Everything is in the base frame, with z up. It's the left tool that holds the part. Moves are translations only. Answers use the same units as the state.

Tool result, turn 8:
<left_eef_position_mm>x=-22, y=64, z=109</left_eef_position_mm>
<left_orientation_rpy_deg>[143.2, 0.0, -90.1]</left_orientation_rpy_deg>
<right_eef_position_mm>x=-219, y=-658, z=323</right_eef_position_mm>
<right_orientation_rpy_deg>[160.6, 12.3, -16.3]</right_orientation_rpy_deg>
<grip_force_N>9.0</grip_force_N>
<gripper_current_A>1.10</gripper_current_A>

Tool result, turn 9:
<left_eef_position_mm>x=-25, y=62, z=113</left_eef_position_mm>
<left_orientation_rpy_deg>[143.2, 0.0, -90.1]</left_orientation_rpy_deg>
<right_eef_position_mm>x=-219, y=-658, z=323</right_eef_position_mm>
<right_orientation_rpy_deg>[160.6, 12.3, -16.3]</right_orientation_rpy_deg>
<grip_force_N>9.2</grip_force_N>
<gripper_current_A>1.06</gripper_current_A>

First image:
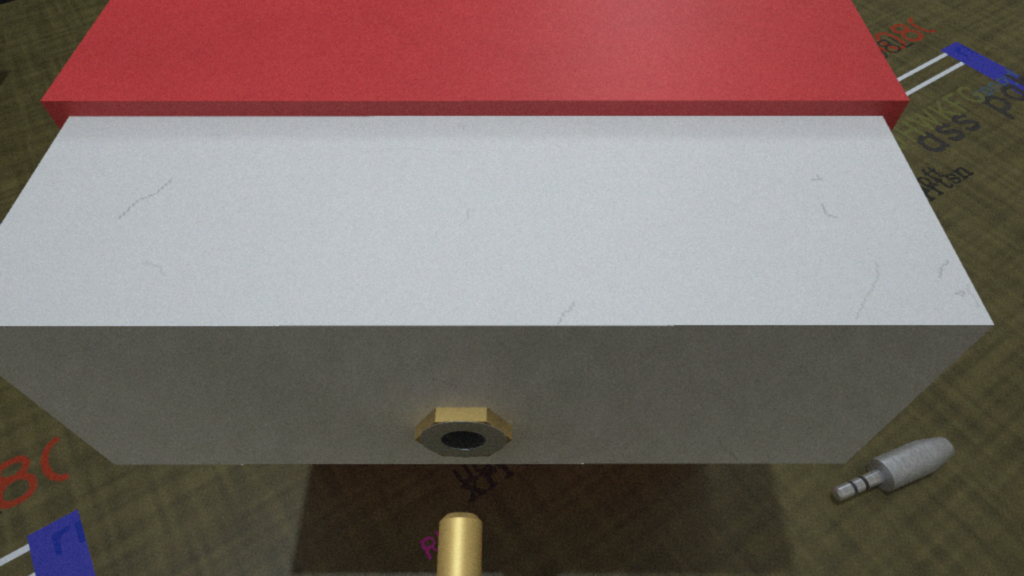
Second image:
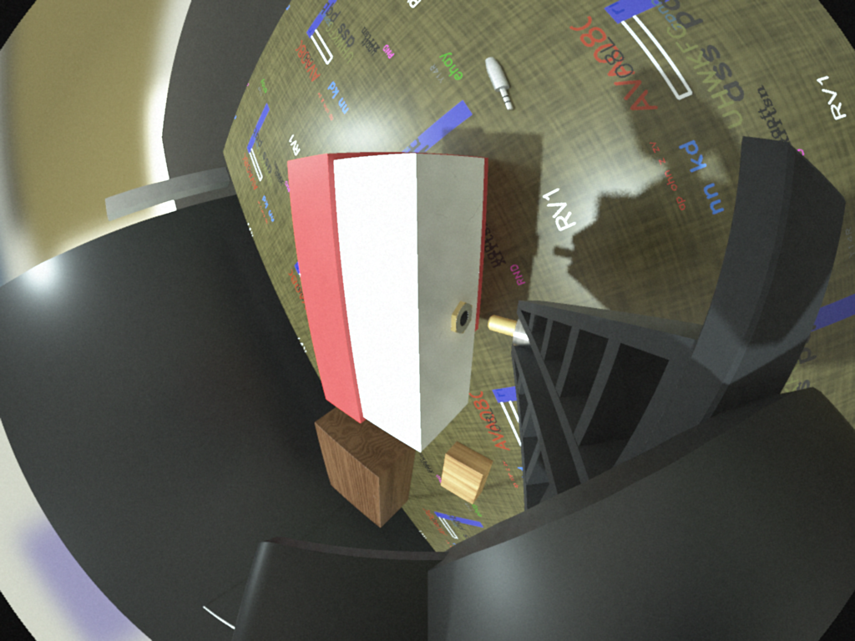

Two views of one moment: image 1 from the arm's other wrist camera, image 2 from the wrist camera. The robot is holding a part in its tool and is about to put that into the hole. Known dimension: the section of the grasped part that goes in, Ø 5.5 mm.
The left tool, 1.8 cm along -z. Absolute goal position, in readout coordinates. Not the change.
x=-25, y=62, z=95
